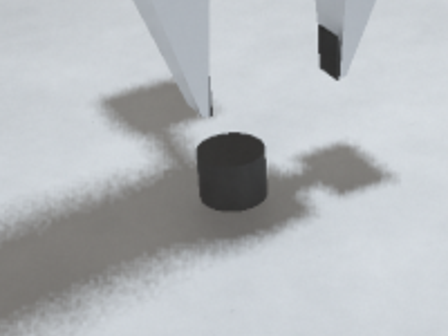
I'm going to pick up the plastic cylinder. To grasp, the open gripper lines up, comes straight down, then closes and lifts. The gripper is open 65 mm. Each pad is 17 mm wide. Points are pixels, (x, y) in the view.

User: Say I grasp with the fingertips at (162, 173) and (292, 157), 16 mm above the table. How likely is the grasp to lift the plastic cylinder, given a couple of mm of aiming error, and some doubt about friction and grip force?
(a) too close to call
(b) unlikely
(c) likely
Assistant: c
